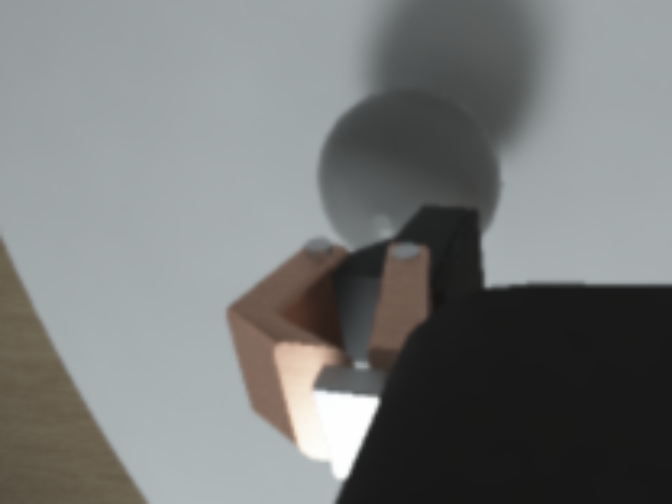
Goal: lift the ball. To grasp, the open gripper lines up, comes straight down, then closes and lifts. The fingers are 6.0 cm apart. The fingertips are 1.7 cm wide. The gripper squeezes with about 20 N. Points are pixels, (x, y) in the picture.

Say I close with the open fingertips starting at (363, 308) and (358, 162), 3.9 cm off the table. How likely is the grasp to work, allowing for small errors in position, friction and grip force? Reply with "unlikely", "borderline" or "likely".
unlikely
